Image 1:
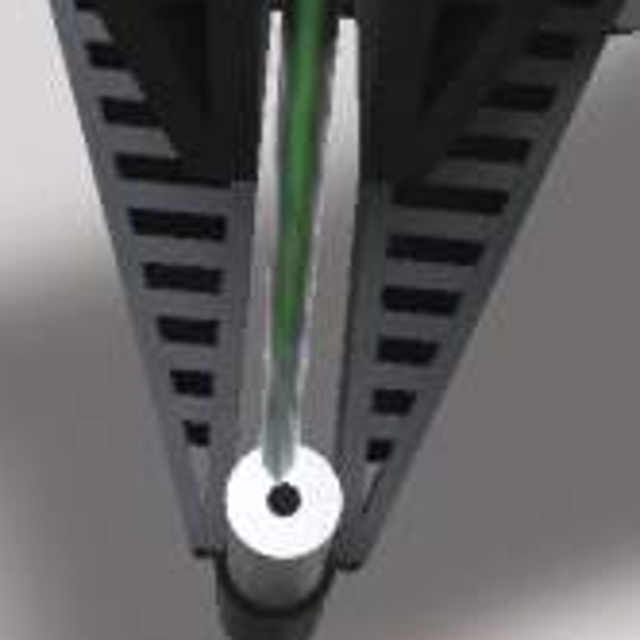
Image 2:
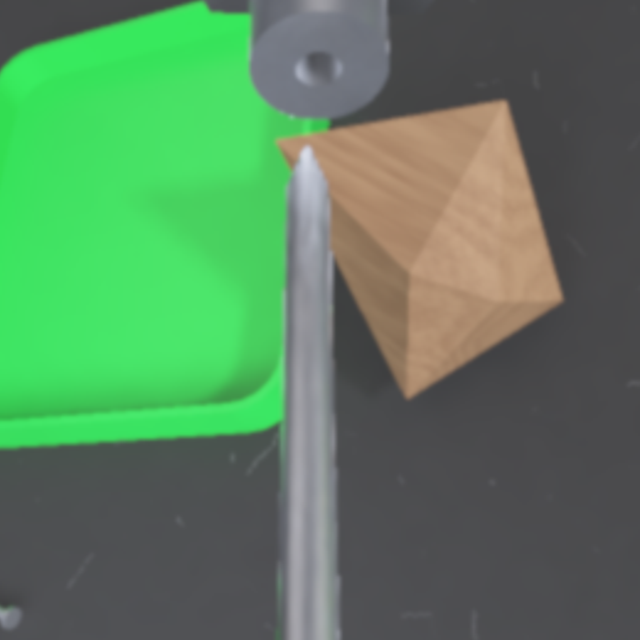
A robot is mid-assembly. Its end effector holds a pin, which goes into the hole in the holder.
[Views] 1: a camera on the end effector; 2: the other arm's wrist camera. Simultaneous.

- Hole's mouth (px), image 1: (283, 500)
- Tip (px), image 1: (276, 483)
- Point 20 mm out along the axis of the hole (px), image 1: (293, 431)
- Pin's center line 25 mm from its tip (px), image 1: (288, 315)
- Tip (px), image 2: (307, 148)
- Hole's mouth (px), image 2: (318, 69)
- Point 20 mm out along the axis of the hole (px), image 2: (321, 290)
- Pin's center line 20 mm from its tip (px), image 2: (307, 353)
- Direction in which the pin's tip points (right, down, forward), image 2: [0.03, -0.84, 0.54]
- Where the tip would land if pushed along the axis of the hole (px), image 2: (306, 75)
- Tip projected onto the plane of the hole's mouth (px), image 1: (273, 505)
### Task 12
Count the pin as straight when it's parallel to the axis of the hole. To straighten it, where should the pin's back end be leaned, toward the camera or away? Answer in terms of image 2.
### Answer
It should be leaned away from the camera.
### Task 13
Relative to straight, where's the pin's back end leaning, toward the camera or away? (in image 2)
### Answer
It's leaning toward the camera.
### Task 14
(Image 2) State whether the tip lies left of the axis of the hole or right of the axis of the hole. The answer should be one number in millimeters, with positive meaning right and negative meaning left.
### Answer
-1.0
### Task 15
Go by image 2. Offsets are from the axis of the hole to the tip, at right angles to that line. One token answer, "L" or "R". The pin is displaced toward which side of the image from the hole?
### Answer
L
